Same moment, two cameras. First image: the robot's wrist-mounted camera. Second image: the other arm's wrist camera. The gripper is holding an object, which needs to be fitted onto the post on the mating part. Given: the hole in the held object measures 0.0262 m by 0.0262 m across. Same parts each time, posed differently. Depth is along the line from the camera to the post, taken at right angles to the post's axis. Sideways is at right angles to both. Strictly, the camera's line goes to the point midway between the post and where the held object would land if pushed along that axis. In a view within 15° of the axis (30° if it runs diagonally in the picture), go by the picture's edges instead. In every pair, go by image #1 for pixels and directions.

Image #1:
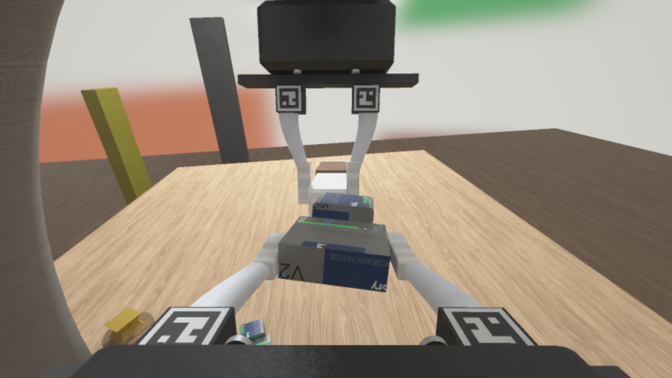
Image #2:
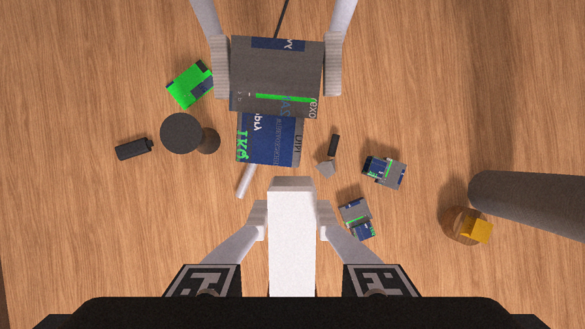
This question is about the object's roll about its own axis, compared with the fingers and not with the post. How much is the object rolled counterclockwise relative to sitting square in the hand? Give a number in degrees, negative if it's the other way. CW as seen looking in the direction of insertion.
-4
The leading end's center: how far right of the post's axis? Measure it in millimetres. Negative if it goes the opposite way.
+11.6
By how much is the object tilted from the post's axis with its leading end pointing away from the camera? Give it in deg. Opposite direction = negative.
0
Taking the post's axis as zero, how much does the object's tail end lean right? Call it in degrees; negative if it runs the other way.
-5
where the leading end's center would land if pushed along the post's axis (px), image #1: [345, 213]

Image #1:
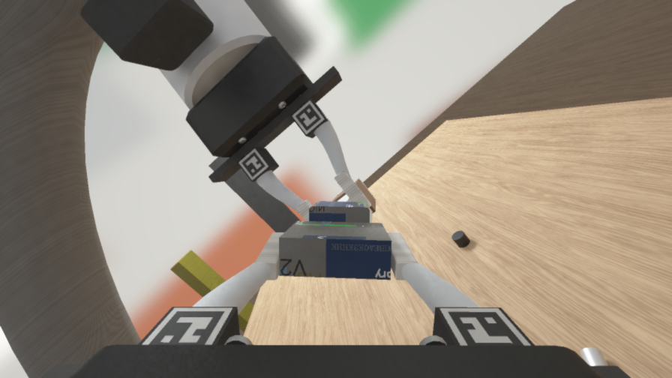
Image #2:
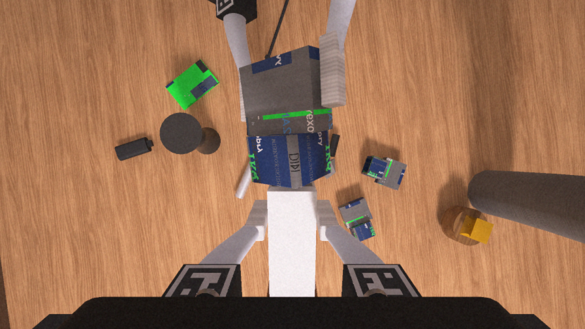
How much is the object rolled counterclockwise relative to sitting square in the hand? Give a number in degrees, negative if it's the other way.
-1
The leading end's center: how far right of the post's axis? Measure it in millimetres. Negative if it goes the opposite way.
-1.9
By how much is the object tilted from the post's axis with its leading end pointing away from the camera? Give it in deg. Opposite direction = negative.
+5
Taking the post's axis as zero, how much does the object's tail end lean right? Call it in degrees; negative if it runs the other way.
+3
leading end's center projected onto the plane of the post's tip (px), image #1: [341, 226]

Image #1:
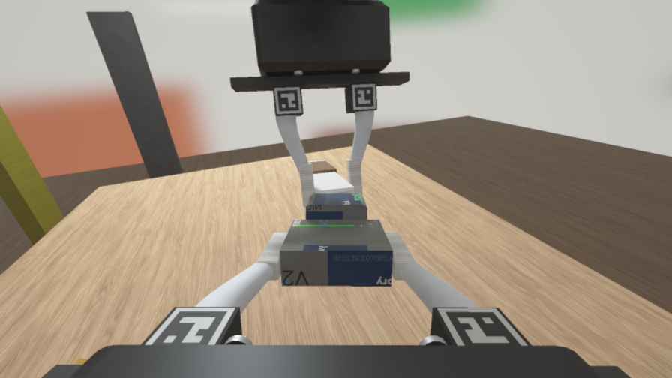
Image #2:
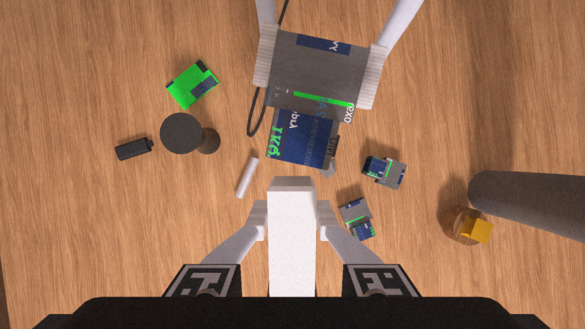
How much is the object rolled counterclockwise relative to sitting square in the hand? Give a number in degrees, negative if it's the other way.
0
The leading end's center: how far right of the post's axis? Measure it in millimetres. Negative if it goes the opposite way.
-3.0
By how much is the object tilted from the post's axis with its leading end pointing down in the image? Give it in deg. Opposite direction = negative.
0
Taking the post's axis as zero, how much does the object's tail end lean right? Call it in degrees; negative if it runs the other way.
-12
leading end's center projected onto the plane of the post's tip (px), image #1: [332, 212]

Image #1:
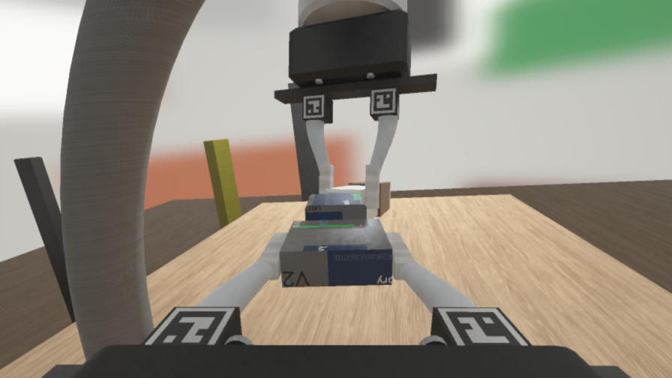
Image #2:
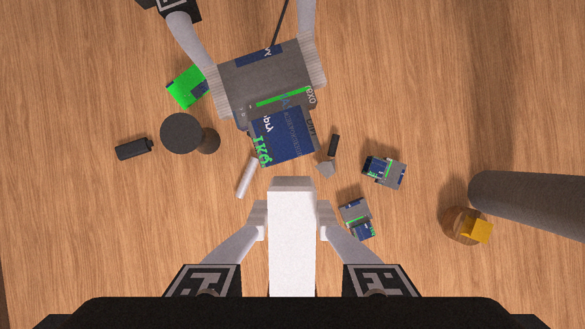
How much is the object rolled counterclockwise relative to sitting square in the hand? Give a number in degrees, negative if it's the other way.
+2
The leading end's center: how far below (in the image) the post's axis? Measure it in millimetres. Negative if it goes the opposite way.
+4.5
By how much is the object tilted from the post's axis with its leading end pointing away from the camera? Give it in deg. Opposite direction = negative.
+12
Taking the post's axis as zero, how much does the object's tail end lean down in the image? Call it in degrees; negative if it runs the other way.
+17
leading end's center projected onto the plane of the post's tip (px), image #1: [342, 216]
